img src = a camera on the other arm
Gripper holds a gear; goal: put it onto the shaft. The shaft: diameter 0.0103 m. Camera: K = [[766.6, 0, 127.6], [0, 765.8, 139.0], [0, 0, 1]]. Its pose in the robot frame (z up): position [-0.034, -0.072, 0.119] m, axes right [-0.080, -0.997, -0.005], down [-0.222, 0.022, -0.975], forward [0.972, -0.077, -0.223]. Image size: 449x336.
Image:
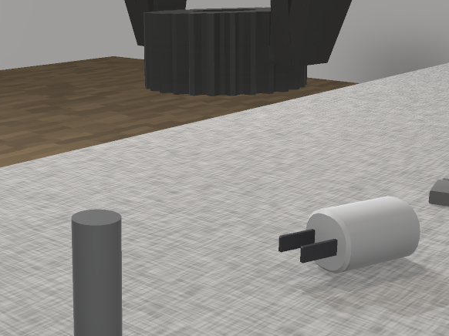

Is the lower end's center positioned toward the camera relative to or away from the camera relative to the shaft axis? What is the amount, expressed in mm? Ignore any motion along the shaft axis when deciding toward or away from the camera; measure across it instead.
20.7 mm toward

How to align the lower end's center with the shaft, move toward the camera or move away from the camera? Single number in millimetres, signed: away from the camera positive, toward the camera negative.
20.7

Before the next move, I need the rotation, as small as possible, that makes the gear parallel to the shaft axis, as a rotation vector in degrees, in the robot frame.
[1, -2, 0]

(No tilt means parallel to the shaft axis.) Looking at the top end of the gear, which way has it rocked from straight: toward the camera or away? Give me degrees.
Away from the camera, 2°

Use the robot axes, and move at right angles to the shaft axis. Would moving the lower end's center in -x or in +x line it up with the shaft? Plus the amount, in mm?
23.3 mm +x

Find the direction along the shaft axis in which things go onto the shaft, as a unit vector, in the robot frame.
[0.00, 0.00, -1.00]

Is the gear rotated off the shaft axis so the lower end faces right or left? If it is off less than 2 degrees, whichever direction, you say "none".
none

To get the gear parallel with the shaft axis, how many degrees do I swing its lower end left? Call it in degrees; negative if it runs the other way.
2
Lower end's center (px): (224, 85)
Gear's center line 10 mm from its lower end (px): (224, 25)
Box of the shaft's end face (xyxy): [71, 209, 121, 225]
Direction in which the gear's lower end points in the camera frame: [0.03, 0.98, 0.19]
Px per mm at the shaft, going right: 4.9
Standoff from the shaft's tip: 30.6 mm
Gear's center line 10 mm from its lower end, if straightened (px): (226, 25)
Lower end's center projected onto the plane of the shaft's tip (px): (220, 255)
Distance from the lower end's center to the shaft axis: 31.4 mm
